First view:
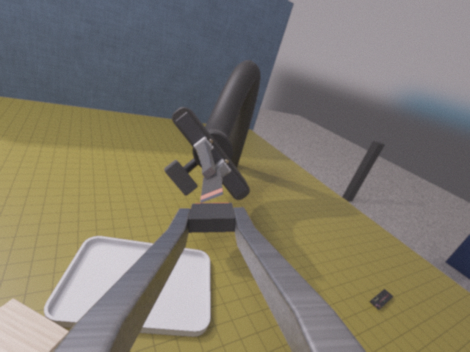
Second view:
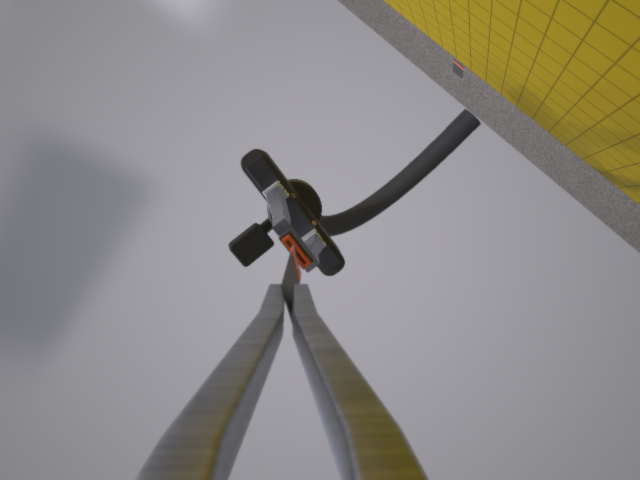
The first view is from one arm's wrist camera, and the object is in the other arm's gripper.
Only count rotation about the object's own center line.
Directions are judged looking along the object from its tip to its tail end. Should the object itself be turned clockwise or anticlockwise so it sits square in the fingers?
Anticlockwise
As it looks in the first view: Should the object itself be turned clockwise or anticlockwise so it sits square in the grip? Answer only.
Anticlockwise
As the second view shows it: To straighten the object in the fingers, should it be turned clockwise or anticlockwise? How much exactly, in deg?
Clockwise, 15 degrees
